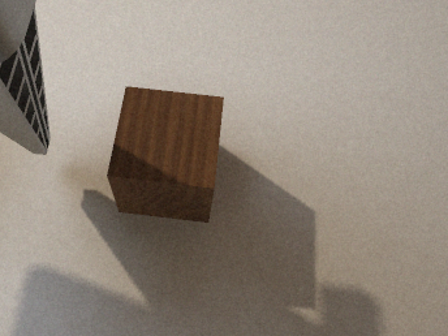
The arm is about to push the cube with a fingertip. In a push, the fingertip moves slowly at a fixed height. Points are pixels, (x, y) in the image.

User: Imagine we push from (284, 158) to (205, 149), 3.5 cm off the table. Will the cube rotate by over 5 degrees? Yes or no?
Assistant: No

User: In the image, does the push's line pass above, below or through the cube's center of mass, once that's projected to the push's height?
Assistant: Through it

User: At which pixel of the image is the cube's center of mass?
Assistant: (168, 157)

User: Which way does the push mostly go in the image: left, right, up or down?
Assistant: left
